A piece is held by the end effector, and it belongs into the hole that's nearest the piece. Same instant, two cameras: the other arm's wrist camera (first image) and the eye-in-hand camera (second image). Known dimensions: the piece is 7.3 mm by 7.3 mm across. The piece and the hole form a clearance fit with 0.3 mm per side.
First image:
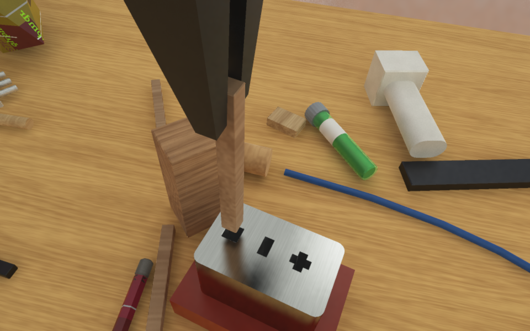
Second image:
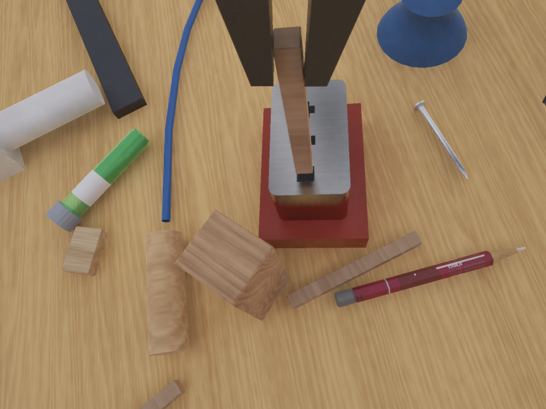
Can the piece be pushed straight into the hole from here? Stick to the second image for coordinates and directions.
Yes. It's lined up and straight, so push it straight in.
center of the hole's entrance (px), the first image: [232, 232]
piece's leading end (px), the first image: [232, 223]
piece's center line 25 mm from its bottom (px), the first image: [231, 190]
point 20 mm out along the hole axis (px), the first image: [232, 207]
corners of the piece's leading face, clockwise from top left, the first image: [229, 214], [243, 220], [236, 233], [221, 227]
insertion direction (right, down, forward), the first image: [-0.05, 0.64, 0.76]
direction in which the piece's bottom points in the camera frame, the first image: [-0.05, 0.64, 0.77]
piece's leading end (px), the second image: [304, 166]
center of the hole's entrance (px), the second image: [305, 173]
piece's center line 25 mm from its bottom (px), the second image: [300, 136]
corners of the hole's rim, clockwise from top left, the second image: [296, 165], [314, 165], [314, 181], [296, 181]
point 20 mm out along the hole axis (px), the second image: [302, 152]
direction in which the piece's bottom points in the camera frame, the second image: [0.13, 0.35, 0.93]
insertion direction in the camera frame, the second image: [0.13, 0.35, 0.93]
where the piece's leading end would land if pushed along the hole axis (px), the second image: [305, 173]
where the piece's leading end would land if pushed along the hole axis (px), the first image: [232, 232]
